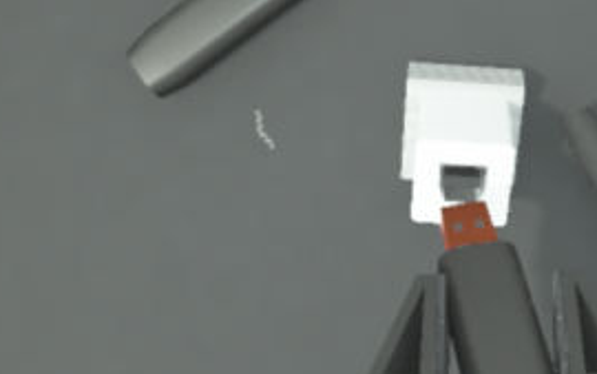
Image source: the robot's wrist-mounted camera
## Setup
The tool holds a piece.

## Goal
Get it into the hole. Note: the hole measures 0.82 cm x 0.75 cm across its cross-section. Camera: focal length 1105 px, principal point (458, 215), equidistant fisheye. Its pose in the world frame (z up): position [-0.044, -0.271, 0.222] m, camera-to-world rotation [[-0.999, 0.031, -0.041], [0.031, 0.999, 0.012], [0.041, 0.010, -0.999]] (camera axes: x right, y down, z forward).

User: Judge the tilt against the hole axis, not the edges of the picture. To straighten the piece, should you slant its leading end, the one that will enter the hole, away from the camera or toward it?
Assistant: away
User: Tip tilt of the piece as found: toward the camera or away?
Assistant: As found, the tip is tilted 13° toward the camera.
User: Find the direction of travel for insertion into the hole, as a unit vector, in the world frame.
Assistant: [-0.05, -0.50, -0.87]
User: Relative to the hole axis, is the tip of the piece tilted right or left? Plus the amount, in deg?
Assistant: 11 degrees left
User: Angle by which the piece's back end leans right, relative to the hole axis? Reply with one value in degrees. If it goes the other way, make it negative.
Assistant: 11
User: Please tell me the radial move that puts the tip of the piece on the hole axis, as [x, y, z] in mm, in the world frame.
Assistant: [0.1, 0.1, 0.0]
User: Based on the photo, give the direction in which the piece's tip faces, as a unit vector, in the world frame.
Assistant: [0.14, -0.68, -0.72]
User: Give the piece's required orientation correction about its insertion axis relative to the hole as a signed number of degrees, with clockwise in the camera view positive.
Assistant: 7°
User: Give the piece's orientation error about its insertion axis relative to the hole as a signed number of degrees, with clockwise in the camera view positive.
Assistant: -7°
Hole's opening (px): (462, 184)
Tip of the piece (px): (462, 217)
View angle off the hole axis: 29 degrees
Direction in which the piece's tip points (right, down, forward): [-0.19, -0.68, 0.71]
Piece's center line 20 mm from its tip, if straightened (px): (463, 283)
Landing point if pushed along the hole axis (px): (462, 183)
